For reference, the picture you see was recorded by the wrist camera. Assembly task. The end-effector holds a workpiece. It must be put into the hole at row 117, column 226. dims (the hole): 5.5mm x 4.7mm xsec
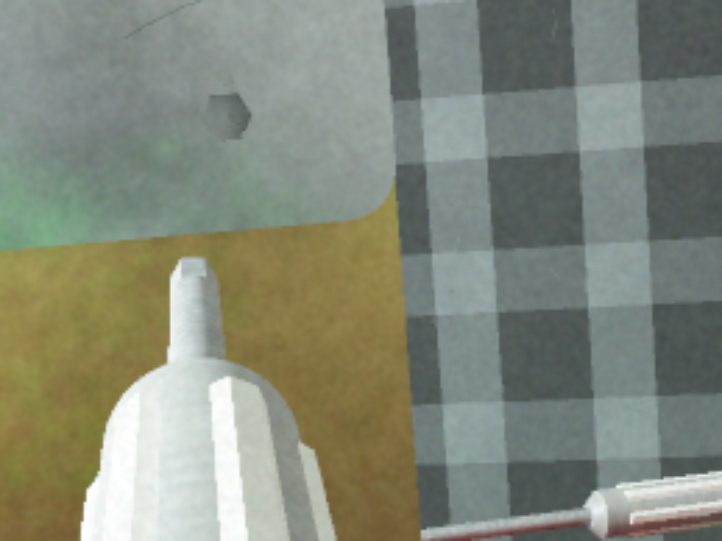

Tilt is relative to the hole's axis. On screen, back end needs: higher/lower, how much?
Higher, 7°

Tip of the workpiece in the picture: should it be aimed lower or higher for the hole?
lower

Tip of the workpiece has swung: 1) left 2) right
2

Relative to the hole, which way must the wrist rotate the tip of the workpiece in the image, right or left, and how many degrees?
Left, 2 degrees

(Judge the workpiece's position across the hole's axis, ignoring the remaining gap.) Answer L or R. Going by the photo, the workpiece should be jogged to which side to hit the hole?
R

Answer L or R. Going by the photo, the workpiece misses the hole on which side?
L

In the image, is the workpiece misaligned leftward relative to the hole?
Yes

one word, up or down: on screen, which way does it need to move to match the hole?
up
